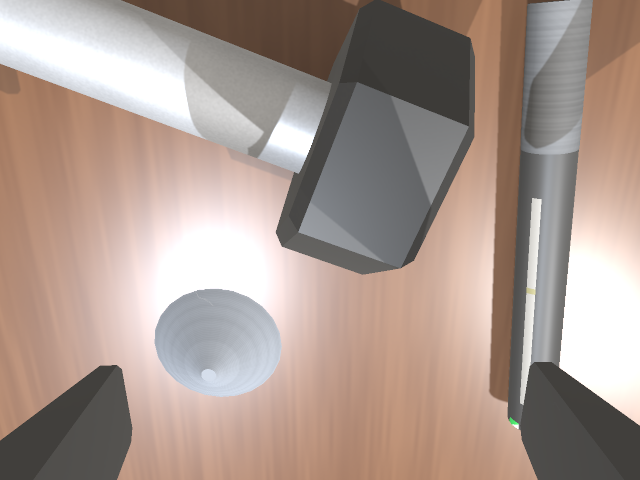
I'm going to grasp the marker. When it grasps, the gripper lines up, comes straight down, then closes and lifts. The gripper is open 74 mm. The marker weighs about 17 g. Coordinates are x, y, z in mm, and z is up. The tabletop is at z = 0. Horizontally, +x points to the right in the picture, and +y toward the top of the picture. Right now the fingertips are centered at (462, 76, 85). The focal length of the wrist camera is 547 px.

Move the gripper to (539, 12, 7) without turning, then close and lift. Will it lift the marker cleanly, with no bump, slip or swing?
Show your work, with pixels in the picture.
Open fingertips: (433, 403) and (638, 402)
Their height above the table: 7 mm
Way in: clear.
The fingers overlap it by 9 mm from their tips.
Width at the pads: 16 mm
Once gripped, the pads press on it head-on.
Weight: about 17 g
Center of mass: (542, 240), 65 mm horizontally from the middle of where it's gripped
The pads can hold that.
Answer: Yes.
